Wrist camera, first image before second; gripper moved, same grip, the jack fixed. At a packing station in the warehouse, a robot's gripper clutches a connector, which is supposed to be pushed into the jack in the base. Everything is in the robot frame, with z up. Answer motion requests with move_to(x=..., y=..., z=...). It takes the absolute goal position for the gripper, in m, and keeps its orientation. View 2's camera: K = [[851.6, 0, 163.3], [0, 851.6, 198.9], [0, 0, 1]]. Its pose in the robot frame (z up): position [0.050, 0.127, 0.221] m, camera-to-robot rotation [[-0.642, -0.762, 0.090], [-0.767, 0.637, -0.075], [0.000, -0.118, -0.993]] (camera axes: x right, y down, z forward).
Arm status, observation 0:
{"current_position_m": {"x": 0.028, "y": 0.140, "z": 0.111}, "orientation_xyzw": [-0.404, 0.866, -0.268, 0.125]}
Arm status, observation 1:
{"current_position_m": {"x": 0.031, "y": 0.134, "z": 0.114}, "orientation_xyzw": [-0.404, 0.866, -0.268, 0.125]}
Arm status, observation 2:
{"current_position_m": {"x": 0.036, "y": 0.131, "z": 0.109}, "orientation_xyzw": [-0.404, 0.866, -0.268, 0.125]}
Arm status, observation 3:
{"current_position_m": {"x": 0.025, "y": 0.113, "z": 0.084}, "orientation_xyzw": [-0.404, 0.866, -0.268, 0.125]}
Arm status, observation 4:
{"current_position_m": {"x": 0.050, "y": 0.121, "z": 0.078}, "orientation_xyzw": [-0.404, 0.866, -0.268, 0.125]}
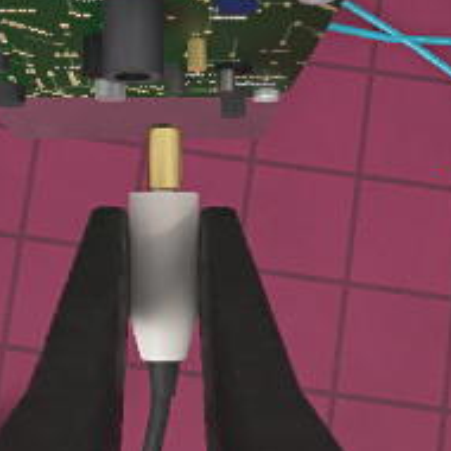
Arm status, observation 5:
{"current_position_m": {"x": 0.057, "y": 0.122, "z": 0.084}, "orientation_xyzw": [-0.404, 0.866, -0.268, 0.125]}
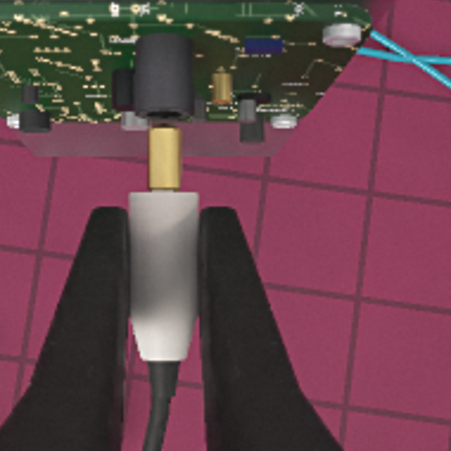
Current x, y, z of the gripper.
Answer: {"x": 0.057, "y": 0.122, "z": 0.084}

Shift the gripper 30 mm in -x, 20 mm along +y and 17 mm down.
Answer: move_to(x=0.027, y=0.142, z=0.067)

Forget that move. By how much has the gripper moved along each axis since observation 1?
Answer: {"x": 0.026, "y": -0.012, "z": -0.030}
